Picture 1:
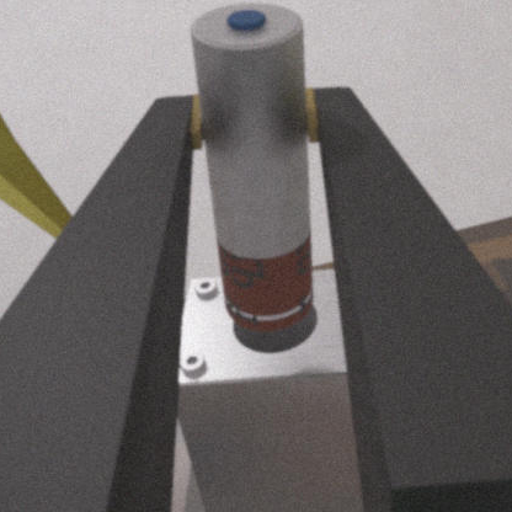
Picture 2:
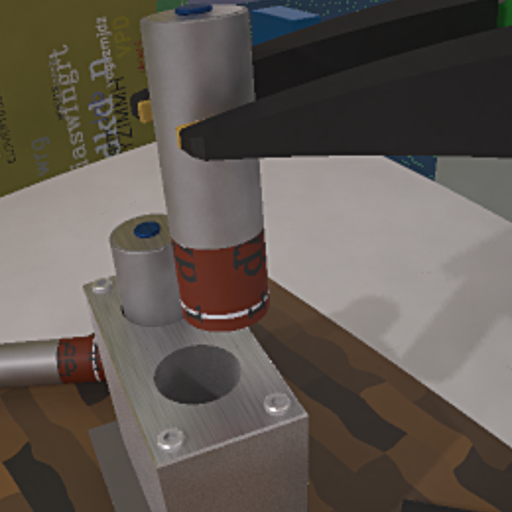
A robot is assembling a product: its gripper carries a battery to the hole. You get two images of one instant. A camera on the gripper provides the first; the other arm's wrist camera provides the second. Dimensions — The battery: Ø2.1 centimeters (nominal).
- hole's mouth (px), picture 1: (275, 320)
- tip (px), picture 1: (269, 299)
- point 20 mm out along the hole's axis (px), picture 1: (265, 262)
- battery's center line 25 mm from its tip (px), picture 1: (262, 215)
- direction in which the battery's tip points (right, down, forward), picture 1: [0.02, 0.83, 0.55]
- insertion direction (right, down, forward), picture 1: [0.09, 0.83, 0.55]
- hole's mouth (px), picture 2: (197, 373)
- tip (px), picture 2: (226, 308)
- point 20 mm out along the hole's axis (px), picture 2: (188, 309)
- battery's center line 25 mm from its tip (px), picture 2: (215, 214)
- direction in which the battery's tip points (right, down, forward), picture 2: [0.05, 0.74, 0.67]
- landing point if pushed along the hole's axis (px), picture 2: (231, 359)
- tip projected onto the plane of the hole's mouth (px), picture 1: (277, 348)
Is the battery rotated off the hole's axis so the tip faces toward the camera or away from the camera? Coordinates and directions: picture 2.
toward
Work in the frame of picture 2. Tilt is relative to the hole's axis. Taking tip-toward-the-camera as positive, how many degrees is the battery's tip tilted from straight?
4 degrees
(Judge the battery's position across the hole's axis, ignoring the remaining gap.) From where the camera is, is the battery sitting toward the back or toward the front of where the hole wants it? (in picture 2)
back
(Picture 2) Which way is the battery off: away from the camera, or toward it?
away
